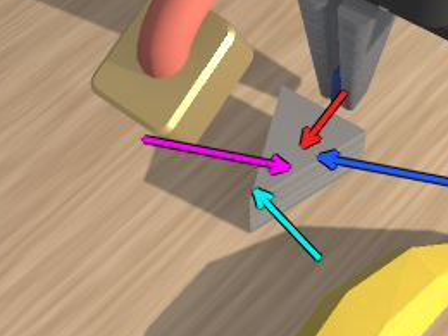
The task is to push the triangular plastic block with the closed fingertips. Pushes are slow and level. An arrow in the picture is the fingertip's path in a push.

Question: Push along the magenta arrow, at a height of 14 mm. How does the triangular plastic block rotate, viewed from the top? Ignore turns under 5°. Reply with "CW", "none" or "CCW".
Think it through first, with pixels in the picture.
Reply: The push goes from [145, 139] to [286, 167].
In the picture, it goes mostly right.
The center of mass is at [299, 154].
The push's line passes below the center of mass.
Pushing right, below the center of mass, turns it counterclockwise.
Answer: CCW
